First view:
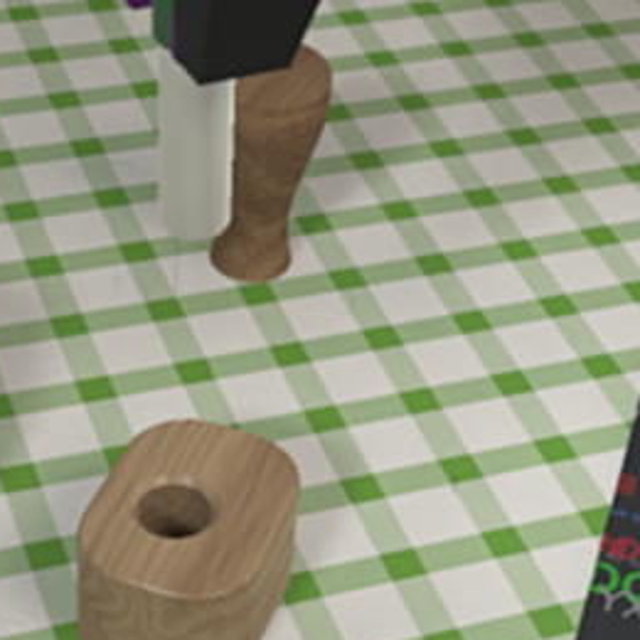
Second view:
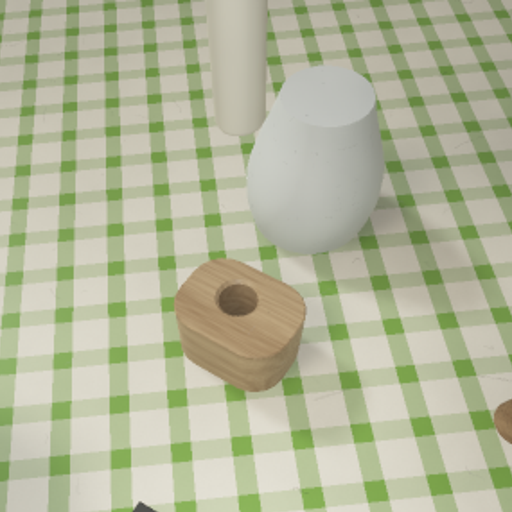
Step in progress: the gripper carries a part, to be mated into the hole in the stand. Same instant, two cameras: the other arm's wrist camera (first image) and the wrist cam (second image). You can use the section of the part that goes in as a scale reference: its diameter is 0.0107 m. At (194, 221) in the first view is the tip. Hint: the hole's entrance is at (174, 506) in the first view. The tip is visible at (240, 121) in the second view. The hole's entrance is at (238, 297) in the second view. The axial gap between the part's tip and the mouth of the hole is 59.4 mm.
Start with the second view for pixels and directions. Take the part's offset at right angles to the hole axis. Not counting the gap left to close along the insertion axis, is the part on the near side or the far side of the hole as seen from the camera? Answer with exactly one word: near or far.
near
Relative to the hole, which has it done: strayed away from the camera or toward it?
toward
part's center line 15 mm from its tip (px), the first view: (195, 141)
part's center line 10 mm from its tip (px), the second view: (238, 69)
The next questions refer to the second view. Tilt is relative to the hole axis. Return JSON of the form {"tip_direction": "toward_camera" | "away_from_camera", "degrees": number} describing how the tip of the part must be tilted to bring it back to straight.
{"tip_direction": "away_from_camera", "degrees": 2}
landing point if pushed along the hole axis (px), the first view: (179, 504)
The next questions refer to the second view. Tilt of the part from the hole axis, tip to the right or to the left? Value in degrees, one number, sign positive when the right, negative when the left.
2
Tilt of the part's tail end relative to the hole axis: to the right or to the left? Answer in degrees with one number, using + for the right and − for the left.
-2
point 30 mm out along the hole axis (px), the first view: (181, 370)
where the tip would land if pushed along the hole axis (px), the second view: (238, 299)
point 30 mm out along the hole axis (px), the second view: (238, 225)
